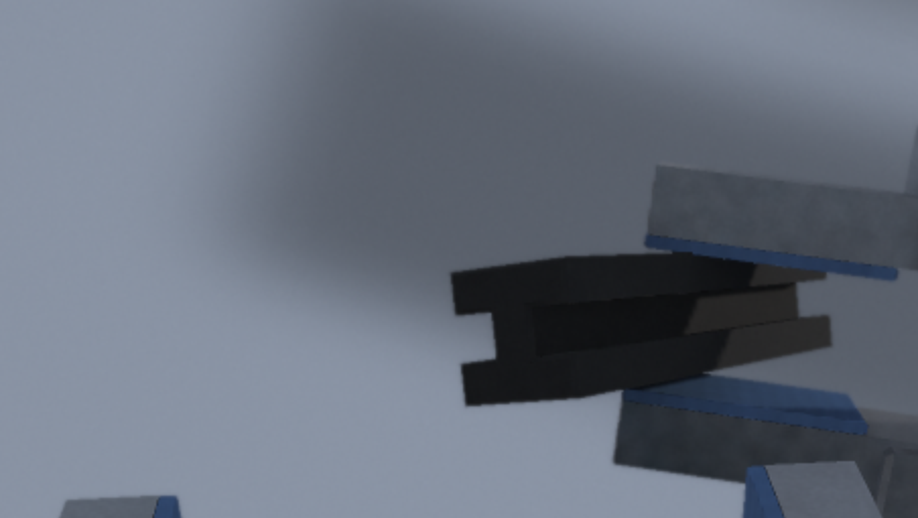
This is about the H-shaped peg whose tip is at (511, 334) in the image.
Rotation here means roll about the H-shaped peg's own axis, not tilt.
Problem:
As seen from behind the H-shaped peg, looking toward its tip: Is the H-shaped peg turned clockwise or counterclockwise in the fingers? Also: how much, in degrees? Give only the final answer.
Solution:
clockwise, 16°
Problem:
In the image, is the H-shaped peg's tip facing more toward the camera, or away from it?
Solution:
toward
